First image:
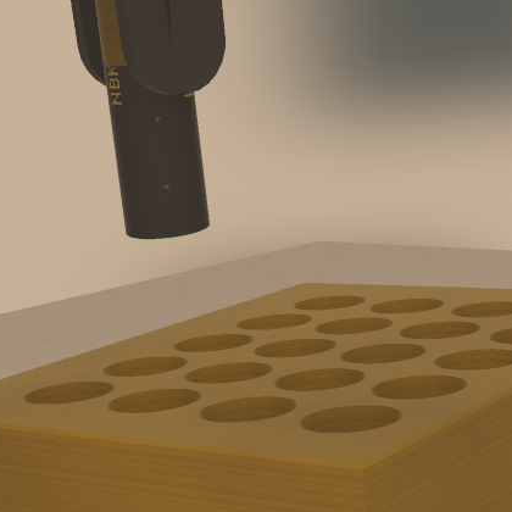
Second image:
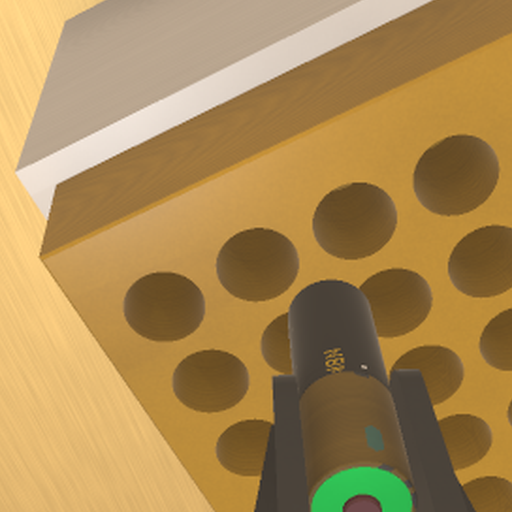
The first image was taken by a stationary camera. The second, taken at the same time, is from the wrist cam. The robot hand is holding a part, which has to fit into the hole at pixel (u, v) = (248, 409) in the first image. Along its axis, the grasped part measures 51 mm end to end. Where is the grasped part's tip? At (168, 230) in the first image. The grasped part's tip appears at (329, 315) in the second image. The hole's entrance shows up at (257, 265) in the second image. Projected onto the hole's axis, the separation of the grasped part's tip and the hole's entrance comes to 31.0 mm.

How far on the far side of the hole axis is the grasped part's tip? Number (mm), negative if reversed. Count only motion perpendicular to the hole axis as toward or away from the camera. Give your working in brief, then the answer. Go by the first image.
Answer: The first image: leading end at (168, 230), hole at (248, 409)
The second image: leading end at (329, 315), hole at (257, 265)
Let g be the gap along the axis, d the offset away from the first image's camera, and s the offset to the right in the first image
s ≈ -10.3 mm
In the first image it looks 31.5 mm out along the axis: 0.97 g + 0.24 d + 0.01 s = 31.5
In the second image it looks 10.8 mm across the axis (right is positive): 0.85 d - 0.53 s = 10.8
Solving: g = 31.0 mm, d = 6.3 mm
Final answer: 6.3

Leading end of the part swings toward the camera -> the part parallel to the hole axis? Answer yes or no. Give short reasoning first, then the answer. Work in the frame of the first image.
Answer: If it were straight, the part would be seen about 83° from end-on
It's seen about 79° from end-on
Its back end leans 83 - 79 = 4° toward the camera, so its leading end points away from the camera
Final answer: yes

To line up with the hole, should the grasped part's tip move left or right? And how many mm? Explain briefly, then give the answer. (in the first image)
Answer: Leading end at (168, 230), hole at (248, 409)
Gap along the axis ≈ 31.0 mm
Pushed straight in, it lands at (187, 406)
Its miss has a component of 60.2 px left
Scale that way ≈ 5.83 px/mm
Offset = 60.2 / 5.83 = 10.3 mm
Final answer: right, 10.3 mm
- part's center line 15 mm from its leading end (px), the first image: (157, 143)
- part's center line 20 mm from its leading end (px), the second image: (339, 379)
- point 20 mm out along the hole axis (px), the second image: (265, 317)
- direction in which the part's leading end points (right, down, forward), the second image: [-0.01, -0.52, 0.85]
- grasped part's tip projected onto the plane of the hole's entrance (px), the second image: (307, 233)
